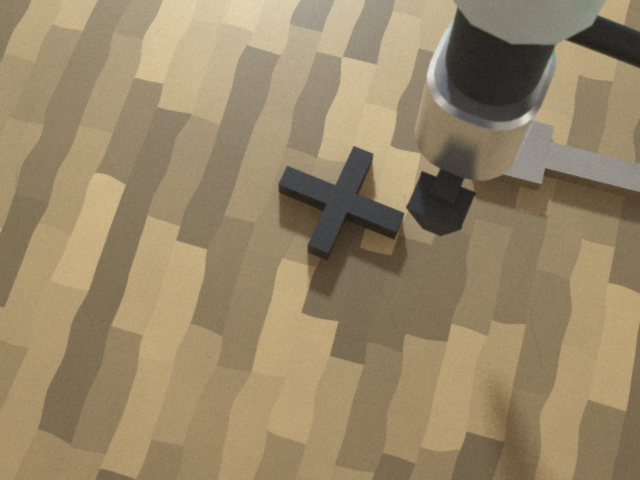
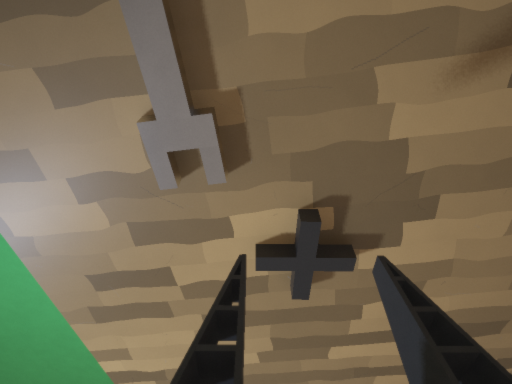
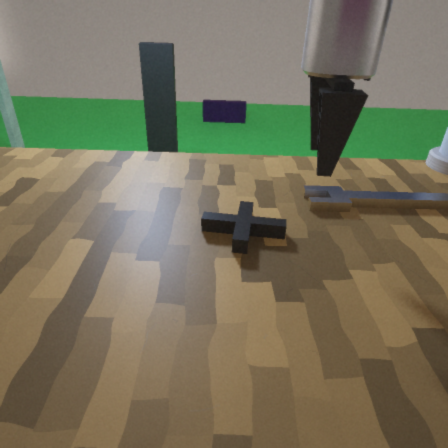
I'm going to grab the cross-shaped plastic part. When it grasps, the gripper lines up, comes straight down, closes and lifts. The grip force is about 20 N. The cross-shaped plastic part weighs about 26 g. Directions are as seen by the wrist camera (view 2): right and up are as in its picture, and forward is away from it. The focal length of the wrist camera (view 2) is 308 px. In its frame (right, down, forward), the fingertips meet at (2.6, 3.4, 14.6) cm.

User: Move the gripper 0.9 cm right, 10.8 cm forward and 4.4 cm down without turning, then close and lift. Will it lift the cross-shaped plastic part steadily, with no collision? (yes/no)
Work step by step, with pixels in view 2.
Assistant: Open fingertips: (261, 286) and (335, 286)
Their height above the table: 0.8 cm
Way in: clear.
The fingers overlap it by 0.7 cm from their tips.
Width at the pads: 1.3 cm
Once gripped, the pads press on it head-on.
Weight: about 26 g
Center of mass: (304, 257), 3.3 cm horizontally from the middle of where it's gripped
The pads can hold that.
Answer: yes
